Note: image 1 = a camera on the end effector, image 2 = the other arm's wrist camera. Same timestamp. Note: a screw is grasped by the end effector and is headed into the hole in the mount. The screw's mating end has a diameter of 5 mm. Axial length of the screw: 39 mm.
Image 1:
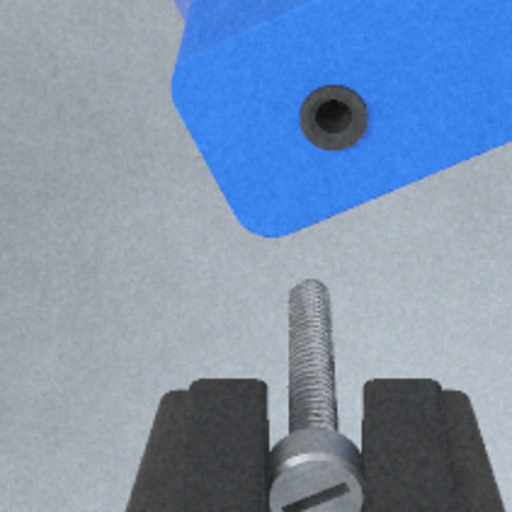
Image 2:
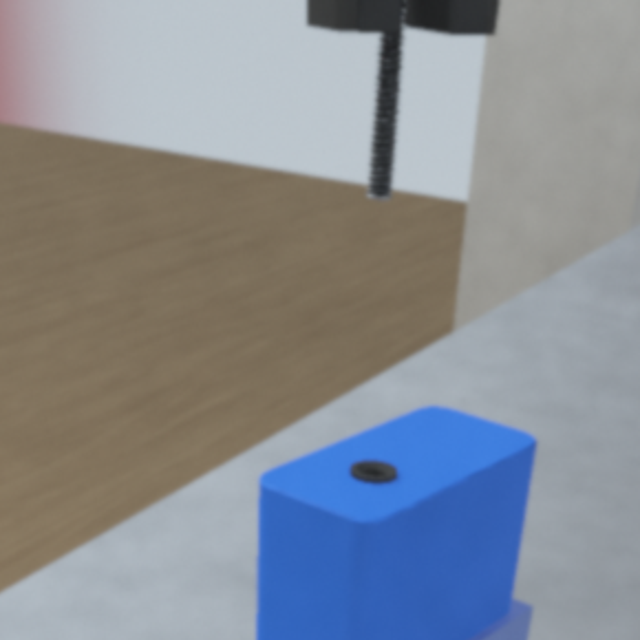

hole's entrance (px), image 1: [333, 119]
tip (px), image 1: [309, 296]
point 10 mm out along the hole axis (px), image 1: [334, 146]
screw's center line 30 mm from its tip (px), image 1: [314, 445]
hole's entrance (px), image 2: [373, 469]
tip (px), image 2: [379, 197]
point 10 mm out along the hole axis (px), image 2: [377, 423]
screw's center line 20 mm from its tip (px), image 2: [389, 72]
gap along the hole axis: 53.0 mm
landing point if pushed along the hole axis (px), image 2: [359, 471]
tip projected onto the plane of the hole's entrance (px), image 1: [310, 120]
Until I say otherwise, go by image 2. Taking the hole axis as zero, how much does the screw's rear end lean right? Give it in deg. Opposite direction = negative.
+1
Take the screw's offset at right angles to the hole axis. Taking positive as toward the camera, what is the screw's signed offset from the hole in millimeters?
+1.8 mm
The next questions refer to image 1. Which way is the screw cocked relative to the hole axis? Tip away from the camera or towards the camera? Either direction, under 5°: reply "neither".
neither
